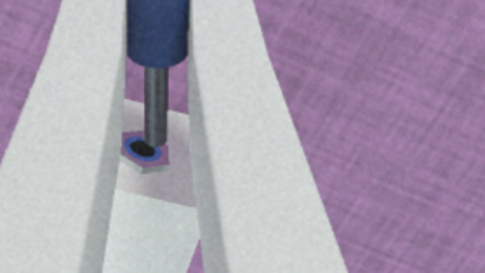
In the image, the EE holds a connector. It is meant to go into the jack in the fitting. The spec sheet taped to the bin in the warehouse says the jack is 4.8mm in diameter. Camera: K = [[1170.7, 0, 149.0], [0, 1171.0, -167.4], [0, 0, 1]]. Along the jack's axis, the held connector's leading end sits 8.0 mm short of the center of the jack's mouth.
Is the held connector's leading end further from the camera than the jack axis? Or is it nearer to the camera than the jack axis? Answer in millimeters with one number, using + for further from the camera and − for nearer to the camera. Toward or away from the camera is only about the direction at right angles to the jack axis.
-8.8
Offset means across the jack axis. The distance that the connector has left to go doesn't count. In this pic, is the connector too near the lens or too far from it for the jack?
Too near
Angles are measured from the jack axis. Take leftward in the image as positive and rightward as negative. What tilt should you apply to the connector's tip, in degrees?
15°
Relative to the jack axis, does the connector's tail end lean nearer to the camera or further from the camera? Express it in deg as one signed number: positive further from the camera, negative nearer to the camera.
-6
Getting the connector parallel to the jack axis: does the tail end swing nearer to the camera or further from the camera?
further
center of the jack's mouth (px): (142, 148)
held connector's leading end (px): (155, 142)
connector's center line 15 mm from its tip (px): (156, 66)
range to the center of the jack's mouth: 21.5 cm
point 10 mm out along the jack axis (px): (159, 102)
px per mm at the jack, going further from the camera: 3.2
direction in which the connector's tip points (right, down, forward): [-0.01, 0.92, 0.38]
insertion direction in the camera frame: [-0.29, 0.90, 0.33]
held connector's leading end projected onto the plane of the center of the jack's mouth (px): (141, 180)
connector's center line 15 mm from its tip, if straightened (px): (182, 67)
